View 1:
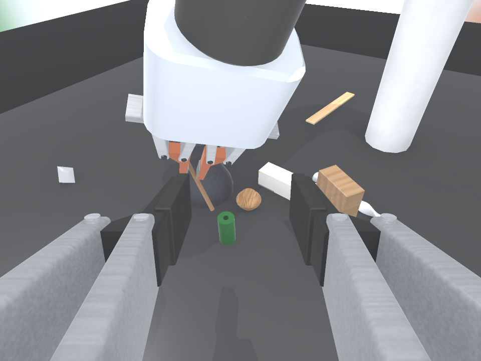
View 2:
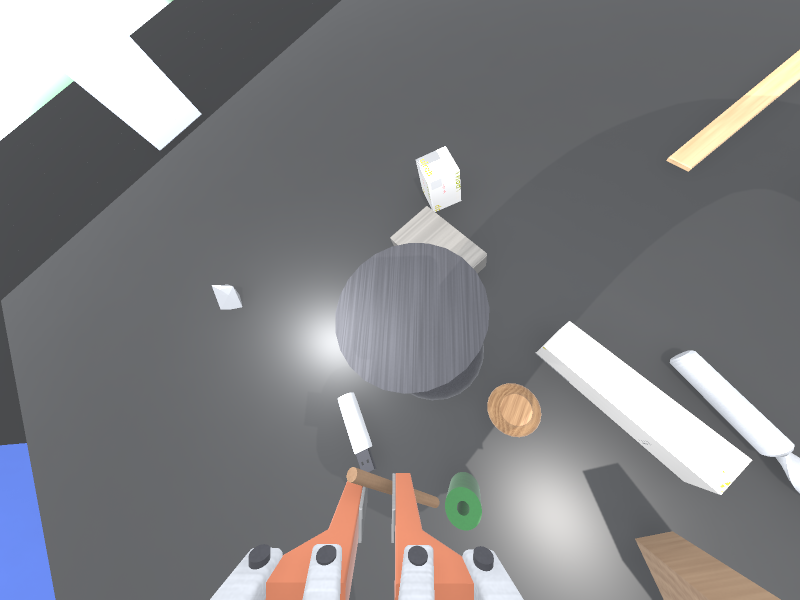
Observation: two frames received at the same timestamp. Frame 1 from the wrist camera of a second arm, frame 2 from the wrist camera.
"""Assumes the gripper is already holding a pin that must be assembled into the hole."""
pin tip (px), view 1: (212, 209)
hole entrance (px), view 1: (225, 217)
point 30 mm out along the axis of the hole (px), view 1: (224, 195)
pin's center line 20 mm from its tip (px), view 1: (203, 192)
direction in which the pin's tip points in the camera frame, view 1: [0.39, 0.84, 0.37]
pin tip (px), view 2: (435, 502)
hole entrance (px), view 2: (463, 508)
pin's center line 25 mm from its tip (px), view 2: (406, 492)
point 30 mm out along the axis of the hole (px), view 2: (461, 536)
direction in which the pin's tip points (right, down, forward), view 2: [0.52, 0.60, 0.61]
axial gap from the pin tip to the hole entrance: 0.93 cm
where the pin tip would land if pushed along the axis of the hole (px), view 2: (437, 495)
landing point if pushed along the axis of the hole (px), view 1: (213, 216)
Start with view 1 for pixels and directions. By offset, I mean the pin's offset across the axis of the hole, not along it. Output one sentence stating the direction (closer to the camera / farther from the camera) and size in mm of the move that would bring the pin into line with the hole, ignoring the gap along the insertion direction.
Move it 3.5 mm closer to the camera.
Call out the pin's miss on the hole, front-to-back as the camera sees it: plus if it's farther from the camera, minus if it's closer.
+3.5 mm
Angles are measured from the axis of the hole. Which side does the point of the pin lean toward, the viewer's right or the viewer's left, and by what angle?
The viewer's right, 19°
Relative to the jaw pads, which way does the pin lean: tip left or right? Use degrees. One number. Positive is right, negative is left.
33
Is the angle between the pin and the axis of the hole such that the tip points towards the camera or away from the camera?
towards
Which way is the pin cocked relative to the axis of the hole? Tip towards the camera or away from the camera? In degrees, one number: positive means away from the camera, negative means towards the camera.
-20
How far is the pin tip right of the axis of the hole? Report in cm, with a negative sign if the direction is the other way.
-1.17
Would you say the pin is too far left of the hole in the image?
Yes
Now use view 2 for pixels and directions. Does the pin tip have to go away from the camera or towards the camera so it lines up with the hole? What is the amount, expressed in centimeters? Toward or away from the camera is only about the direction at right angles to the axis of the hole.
0.04 cm away
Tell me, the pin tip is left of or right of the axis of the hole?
left
